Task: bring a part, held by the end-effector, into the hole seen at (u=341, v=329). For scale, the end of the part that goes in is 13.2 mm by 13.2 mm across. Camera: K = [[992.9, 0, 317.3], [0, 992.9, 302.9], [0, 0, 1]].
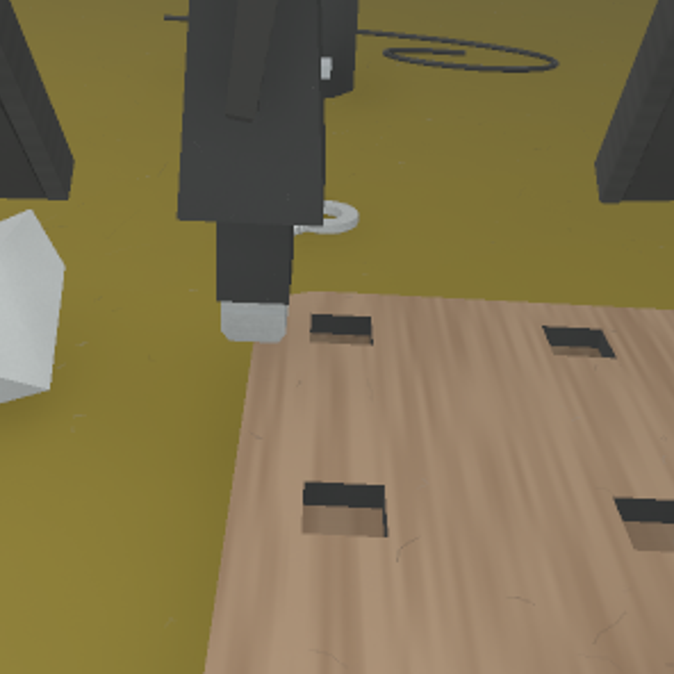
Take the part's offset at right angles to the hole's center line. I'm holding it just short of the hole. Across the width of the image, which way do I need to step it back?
To the right.
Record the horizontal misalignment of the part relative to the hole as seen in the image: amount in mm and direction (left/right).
18.3 mm left
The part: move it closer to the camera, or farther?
Farther
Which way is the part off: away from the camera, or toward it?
toward
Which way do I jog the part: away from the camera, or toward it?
away
